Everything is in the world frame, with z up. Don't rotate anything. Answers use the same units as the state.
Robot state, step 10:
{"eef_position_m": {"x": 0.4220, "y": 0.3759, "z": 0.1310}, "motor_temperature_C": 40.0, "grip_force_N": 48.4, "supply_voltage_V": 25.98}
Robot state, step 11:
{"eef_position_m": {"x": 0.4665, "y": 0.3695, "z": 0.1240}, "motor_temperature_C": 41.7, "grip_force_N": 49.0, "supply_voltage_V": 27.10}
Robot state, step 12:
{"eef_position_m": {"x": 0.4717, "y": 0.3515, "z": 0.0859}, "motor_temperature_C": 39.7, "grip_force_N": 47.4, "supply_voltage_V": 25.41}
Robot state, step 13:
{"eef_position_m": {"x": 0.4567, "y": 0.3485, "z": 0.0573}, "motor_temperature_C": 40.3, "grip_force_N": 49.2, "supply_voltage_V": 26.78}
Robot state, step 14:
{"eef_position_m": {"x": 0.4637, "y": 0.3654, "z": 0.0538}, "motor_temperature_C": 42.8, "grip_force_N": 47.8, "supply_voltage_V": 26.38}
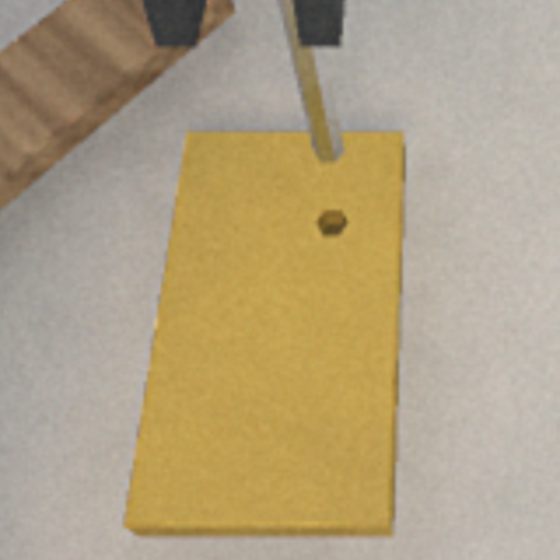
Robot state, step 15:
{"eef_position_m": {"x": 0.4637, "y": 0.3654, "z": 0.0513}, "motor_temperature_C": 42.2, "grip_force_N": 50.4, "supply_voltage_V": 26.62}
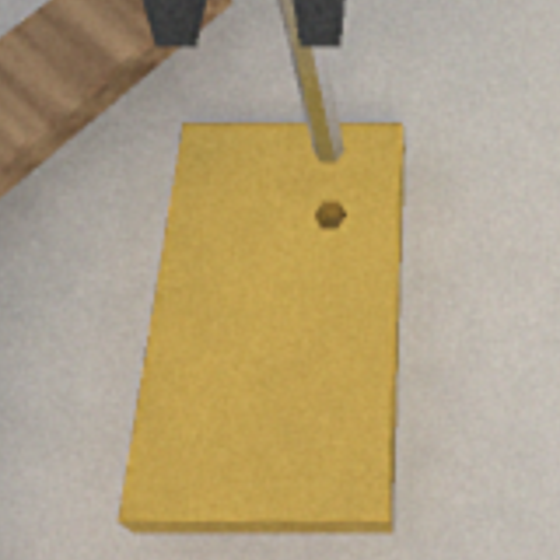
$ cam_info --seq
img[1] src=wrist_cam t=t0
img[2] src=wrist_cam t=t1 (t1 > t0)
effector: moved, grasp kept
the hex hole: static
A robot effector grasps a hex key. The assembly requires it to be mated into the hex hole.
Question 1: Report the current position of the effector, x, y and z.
{"x": 0.4637, "y": 0.3654, "z": 0.0513}
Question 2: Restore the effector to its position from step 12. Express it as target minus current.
{"x": 0.0080, "y": -0.0139, "z": 0.0346}
